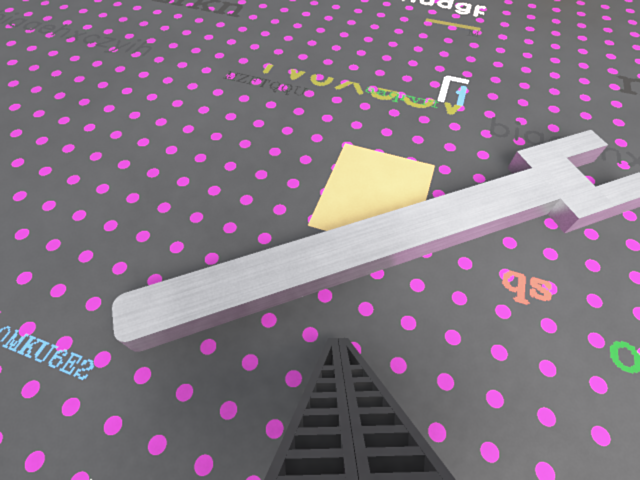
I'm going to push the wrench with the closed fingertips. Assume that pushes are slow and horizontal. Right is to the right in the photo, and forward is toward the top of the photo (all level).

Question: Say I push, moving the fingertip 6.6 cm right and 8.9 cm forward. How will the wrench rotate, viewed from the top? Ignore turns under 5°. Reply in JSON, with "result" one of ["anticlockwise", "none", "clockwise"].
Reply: {"result": "none"}
